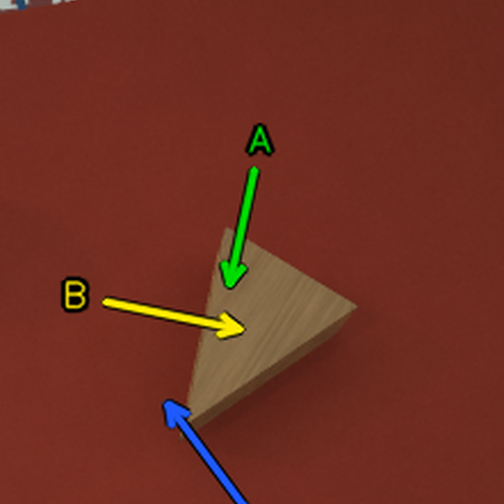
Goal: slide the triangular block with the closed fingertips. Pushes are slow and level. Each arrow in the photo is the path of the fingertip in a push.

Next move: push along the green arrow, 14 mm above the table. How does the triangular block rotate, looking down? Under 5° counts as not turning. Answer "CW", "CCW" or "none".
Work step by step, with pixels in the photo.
The push goes from (254, 170) to (229, 283).
In the photo, it goes mostly down.
The center of mass is at (250, 331).
The push's line passes left of the center of mass.
Pushing down, left of the center of mass, turns it counterclockwise.
Answer: CCW
